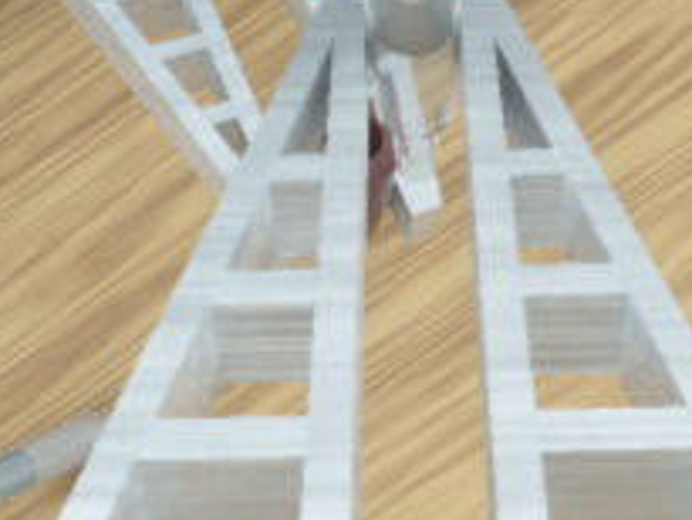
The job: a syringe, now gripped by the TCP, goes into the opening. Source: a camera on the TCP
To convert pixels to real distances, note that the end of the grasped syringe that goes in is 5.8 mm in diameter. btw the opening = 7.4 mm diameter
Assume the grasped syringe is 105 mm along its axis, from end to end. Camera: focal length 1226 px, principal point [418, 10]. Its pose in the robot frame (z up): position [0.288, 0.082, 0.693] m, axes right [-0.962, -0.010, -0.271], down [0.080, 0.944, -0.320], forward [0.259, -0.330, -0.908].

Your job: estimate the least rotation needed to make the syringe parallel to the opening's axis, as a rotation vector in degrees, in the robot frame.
[1, -9, -2]

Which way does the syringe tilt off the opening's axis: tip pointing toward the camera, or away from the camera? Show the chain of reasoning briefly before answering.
Tip at [416, 163]
30 mm back along its center line: [413, 37]
If it were straight, that would be at [462, 39]
The difference has a component of 10.7 px toward the camera
At about 8.63 px/mm, that's 10.7 / 8.63 = 1.2 mm
Its back end leans asin(1.2 / 30) = 2° that way, so its tip points away from the camera
So: Away

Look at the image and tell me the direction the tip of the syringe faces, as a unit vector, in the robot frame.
[0.26, 0.21, -0.94]

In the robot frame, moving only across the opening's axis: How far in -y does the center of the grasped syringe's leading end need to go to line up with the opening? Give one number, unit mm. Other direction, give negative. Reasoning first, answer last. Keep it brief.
Move right ≈ -8.3 mm, along [-0.90, 0.27, -0.35]
Move away from the camera ≈ 2.3 mm, along [-0.17, -0.94, -0.30]
y: -8.3 × 0.27 + 2.3 × -0.94 = -4.4 mm
So: 4.4

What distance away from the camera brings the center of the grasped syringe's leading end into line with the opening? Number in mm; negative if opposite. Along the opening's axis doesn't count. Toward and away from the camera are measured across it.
2.3

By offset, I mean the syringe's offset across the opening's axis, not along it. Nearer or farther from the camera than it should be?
nearer

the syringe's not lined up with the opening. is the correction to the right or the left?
to the left

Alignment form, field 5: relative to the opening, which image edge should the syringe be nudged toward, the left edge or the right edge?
Left edge

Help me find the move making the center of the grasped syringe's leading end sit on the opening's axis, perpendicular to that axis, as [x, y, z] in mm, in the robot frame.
[7.1, -4.4, 2.2]

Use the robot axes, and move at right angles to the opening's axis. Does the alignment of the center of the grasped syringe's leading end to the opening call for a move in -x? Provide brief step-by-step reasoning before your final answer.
Move right ≈ -8.3 mm, along [-0.90, 0.27, -0.35]
Move away from the camera ≈ 2.3 mm, along [-0.17, -0.94, -0.30]
x: -8.3 × -0.9 + 2.3 × -0.17 = 7.1 mm
So: No

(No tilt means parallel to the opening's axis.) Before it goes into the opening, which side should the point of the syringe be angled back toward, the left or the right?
It should be angled back toward the left.

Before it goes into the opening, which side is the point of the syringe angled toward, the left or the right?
It's angled toward the right.
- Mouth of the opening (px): [352, 136]
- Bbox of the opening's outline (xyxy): [322, 109, 382, 164]
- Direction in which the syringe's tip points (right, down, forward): [0.01, 0.52, 0.85]
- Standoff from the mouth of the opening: 2.9 mm
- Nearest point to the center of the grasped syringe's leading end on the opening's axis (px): [355, 126]
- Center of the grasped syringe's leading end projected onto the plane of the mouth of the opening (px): [412, 173]
